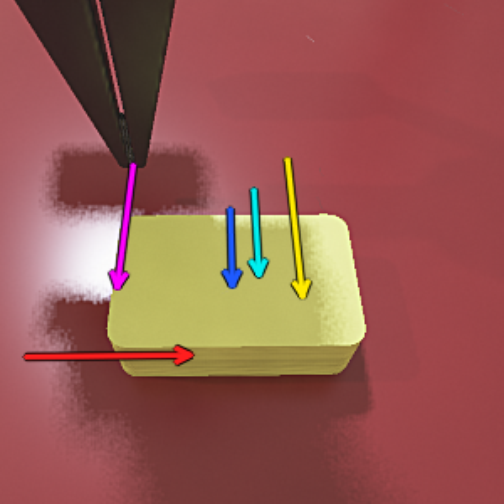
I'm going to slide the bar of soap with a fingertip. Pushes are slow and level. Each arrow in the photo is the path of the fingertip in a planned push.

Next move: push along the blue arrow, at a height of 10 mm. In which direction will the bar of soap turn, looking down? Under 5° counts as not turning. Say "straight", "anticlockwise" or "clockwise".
straight
